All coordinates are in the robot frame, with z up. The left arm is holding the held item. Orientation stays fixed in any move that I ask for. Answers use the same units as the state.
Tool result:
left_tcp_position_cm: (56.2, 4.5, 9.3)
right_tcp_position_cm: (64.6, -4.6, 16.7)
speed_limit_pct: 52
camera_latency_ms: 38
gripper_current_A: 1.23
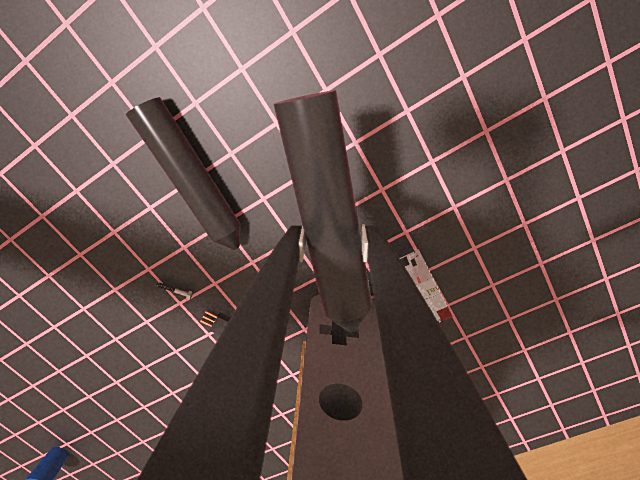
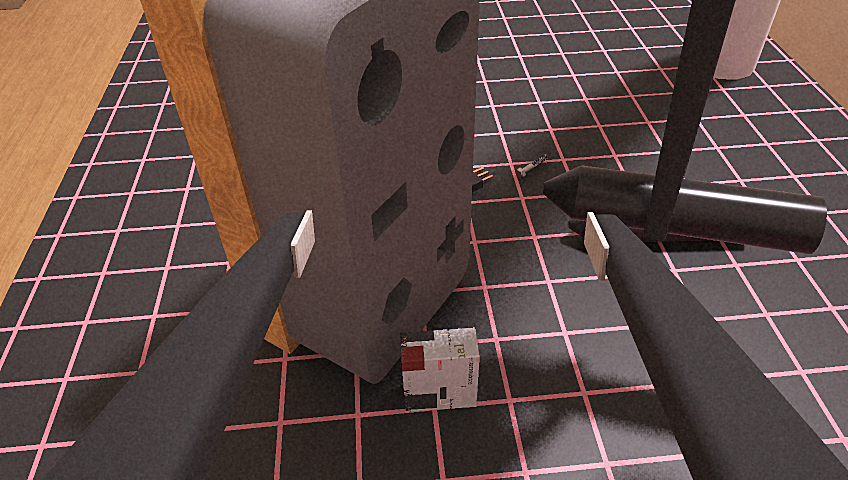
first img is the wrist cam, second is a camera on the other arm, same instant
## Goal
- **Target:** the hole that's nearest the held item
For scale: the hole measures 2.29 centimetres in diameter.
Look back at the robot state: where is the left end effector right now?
(56.2, 4.5, 9.3)

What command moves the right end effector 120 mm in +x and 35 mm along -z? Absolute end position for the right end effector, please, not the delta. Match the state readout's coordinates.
(76.6, -4.6, 13.2)
